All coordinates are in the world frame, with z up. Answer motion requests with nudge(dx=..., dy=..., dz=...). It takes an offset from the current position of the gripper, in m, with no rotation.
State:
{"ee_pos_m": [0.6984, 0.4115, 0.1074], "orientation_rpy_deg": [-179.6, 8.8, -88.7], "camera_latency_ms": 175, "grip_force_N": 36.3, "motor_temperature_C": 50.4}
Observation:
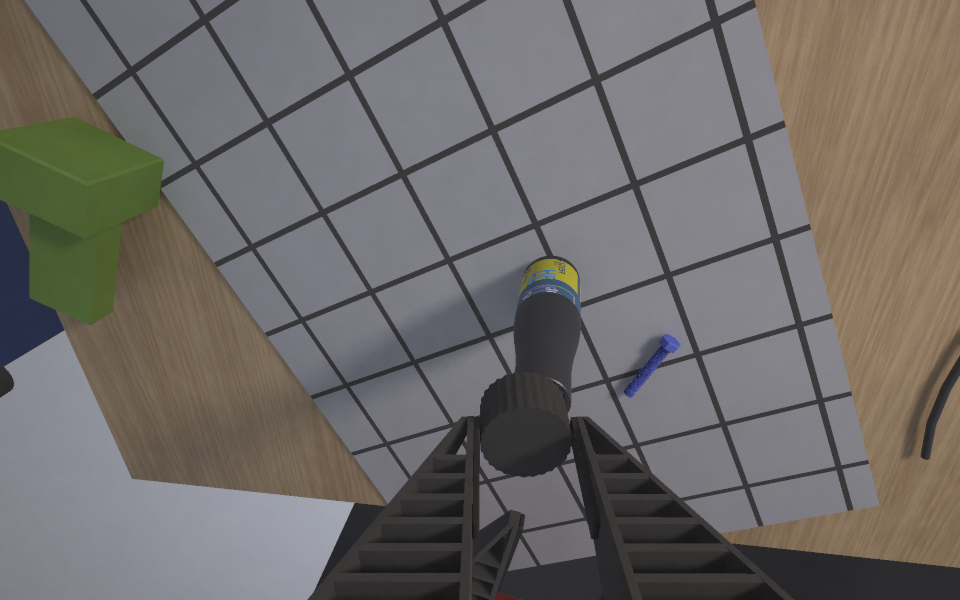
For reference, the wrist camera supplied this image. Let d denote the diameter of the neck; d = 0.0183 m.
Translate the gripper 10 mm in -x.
nudge(dx=-0.0100, dy=0.0000, dz=0.0000)
